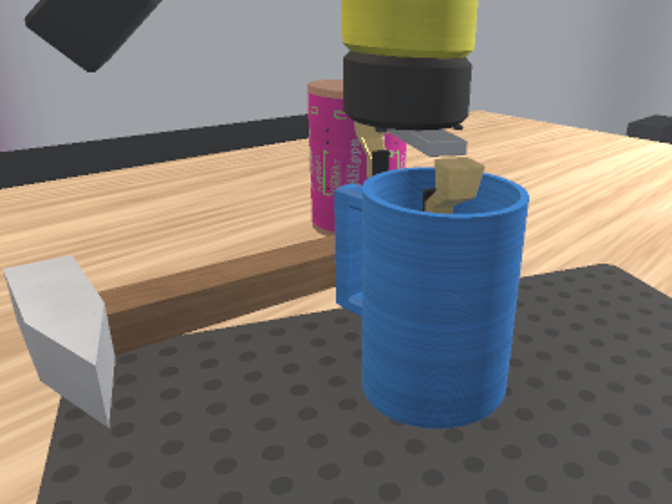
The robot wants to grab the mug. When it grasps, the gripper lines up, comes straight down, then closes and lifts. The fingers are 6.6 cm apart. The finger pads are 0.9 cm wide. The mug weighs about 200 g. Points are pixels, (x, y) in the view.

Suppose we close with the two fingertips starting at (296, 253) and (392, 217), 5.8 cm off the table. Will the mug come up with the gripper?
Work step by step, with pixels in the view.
Way in: clear.
The fingers overlap it by 2.5 cm from their tips.
Width at the pads: 1.1 cm
Once gripped, the pads press on it head-on.
Weight: about 200 g
Center of mass: (427, 297), 5.3 cm horizontally from the middle of where it's gripped
The pads can hold that.
Answer: Yes.
